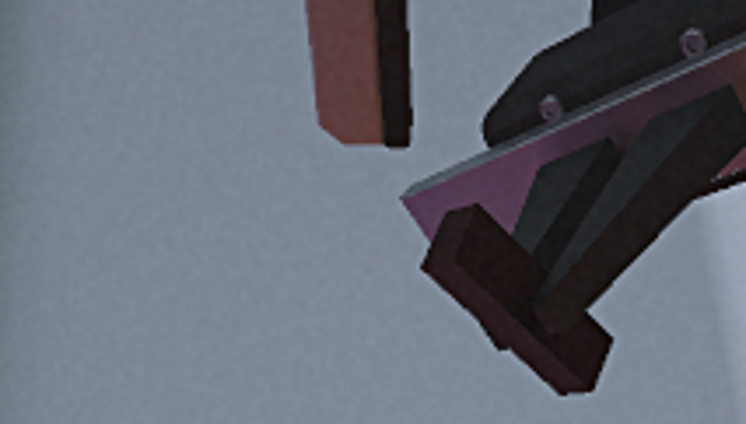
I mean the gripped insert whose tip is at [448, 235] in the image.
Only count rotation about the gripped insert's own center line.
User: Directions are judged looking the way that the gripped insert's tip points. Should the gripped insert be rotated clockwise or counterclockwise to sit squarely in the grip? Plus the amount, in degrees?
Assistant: Clockwise, 9°

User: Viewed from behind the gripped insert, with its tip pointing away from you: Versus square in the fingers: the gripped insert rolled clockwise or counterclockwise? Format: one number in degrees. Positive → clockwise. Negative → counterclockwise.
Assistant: -9
